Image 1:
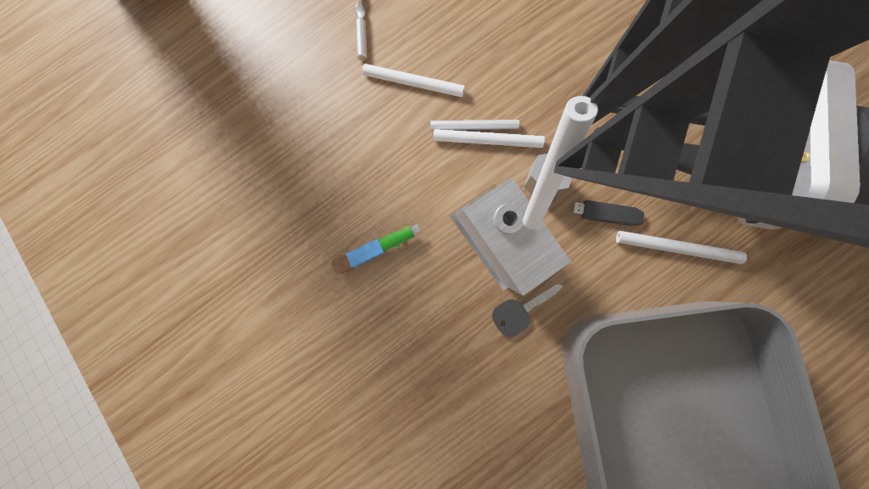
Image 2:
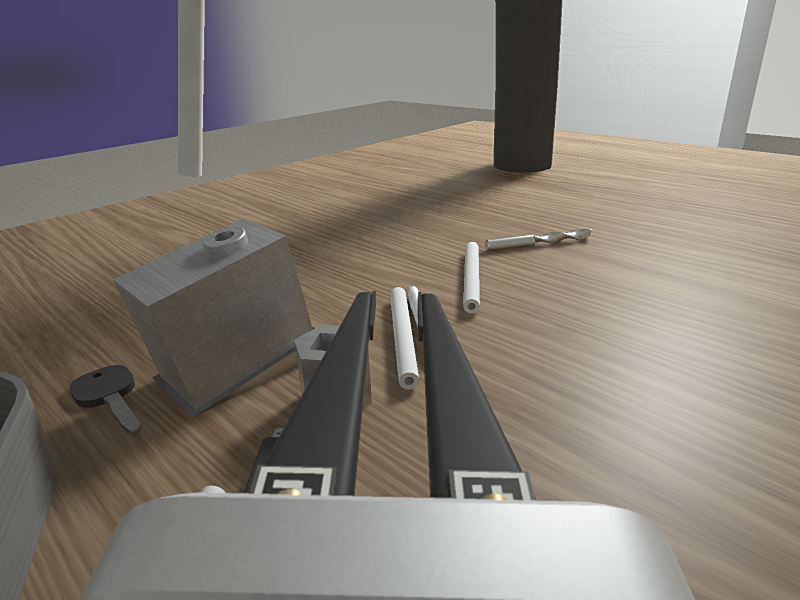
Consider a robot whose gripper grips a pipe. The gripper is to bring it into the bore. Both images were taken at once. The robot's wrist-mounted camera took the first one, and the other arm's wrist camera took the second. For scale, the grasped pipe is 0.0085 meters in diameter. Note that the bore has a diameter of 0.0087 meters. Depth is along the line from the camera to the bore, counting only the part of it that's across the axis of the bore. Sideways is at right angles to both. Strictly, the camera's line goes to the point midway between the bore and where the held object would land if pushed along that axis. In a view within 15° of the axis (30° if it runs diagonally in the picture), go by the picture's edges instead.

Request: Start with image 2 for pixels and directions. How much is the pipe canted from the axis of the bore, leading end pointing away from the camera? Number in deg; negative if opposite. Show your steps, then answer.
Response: If it were straight, the pipe would be seen about 74° from end-on
It's seen about 77° from end-on
Its back end leans 77 - 74 = 3° farther from the camera, so its leading end points closer to the camera
So: -3

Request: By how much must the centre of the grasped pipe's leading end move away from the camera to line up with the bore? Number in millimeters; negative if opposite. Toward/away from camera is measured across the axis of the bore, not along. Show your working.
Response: Image 2: leading end at (190,174), bore at (223,236)
Image 1: leading end at (531,220), bore at (510,218)
Let g be the gap along the axis, d the offset away from image 2's camera, and s the offset to the right in image 2
s ≈ -4.1 mm
In image 2 it looks 25.7 mm out along the axis: 0.92 g + 0.38 d = 25.7
In image 1 it looks 9.6 mm out along the axis: 0.24 g - 0.97 d + 0.04 s = 9.6
Solving: g = 29.1 mm, d = -2.9 mm
So: 2.9

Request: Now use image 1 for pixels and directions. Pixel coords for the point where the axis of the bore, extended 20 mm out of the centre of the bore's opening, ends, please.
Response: (519,215)

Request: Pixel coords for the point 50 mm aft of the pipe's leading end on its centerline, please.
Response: (554,169)

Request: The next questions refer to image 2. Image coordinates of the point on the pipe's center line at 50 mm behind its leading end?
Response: (191,29)

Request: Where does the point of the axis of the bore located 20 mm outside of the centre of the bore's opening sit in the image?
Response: (207,190)

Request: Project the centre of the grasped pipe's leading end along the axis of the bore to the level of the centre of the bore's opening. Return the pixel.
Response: (214,241)

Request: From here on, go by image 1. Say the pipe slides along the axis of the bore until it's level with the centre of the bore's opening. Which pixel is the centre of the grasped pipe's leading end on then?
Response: (516,224)

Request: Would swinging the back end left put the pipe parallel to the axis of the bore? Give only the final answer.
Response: no

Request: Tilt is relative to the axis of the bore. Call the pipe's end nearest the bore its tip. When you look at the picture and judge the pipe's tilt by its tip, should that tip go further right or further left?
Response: The tip should go further left.
